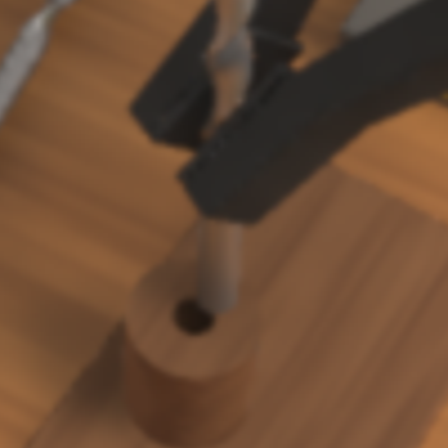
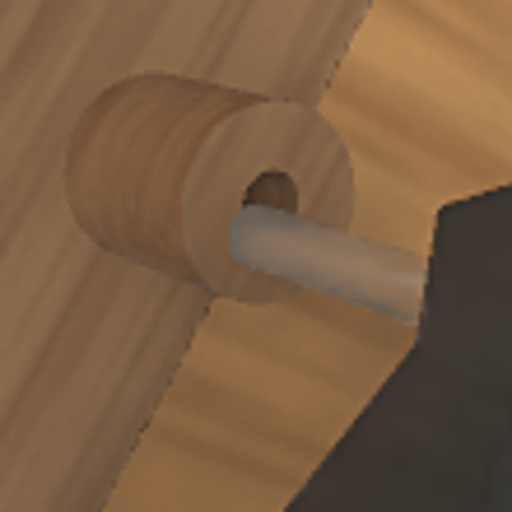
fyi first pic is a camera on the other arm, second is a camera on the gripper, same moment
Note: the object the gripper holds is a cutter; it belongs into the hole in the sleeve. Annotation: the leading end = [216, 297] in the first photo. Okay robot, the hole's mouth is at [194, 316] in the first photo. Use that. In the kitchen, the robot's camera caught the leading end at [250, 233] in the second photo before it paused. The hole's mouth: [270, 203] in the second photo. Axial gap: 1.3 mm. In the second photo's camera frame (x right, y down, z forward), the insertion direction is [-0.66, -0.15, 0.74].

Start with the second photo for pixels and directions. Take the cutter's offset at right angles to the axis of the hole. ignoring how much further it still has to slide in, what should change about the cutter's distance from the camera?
make it farther
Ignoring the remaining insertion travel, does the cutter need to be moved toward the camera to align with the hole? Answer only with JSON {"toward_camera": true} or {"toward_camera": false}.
{"toward_camera": false}
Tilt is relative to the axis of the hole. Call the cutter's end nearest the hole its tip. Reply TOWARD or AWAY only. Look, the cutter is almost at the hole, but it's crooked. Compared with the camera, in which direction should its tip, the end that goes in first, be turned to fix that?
AWAY
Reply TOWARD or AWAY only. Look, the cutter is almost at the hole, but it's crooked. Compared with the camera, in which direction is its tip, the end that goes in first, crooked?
TOWARD
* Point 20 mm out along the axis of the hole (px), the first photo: [201, 235]
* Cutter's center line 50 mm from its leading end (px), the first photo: [227, 64]
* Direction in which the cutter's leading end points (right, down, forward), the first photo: [0.04, 0.67, 0.74]
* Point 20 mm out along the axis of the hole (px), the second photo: [408, 245]
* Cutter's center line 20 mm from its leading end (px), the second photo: [393, 282]
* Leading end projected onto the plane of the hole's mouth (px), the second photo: [242, 230]
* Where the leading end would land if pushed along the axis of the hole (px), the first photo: [216, 302]
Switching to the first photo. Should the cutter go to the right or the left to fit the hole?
It should go to the left.
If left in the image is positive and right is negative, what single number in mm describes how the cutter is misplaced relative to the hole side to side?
-3 mm
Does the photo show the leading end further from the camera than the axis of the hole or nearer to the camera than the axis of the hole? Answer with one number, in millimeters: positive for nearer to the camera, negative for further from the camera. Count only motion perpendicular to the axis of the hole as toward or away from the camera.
-2
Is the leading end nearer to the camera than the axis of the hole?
No
